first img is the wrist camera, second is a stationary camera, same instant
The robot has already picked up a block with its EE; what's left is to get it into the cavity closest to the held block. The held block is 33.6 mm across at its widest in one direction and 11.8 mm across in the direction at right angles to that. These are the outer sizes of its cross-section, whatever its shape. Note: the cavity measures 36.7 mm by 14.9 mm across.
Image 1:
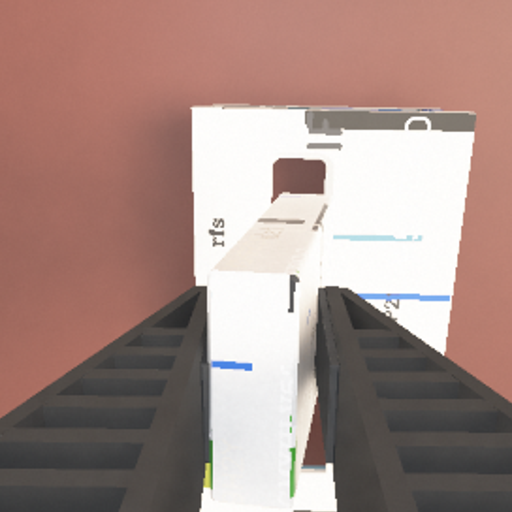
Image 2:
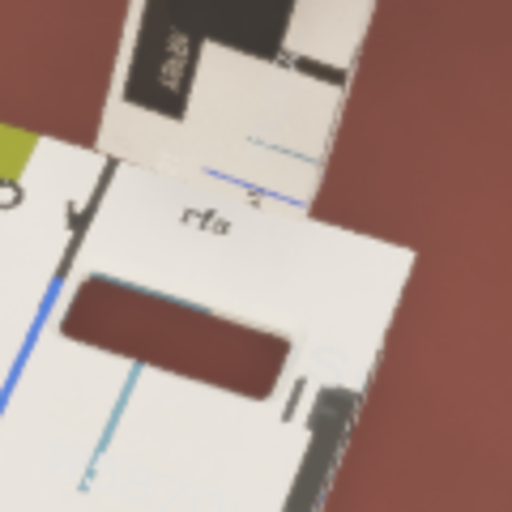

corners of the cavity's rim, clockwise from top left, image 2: (86, 259), (298, 327), (269, 397), (54, 327)
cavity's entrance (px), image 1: (297, 225)
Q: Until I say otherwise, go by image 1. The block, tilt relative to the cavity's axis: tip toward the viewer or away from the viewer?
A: away
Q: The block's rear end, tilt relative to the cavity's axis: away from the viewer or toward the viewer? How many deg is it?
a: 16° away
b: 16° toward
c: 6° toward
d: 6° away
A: c
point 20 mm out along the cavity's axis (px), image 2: (182, 254)
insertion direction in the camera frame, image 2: [0.03, 0.64, 0.77]
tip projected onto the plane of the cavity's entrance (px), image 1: (297, 215)
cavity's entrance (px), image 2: (176, 327)
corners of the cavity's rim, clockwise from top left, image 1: (272, 159), (327, 160), (320, 286), (269, 285)
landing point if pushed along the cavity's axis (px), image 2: (192, 333)
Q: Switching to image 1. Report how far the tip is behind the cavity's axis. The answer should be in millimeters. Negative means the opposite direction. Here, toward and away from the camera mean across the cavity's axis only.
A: -2.8
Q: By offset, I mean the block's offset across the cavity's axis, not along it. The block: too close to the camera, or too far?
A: Too close
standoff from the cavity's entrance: 44.4 mm
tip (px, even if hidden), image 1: (304, 270)
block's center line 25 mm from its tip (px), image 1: (290, 304)
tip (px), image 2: (208, 164)
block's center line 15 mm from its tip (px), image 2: (227, 95)
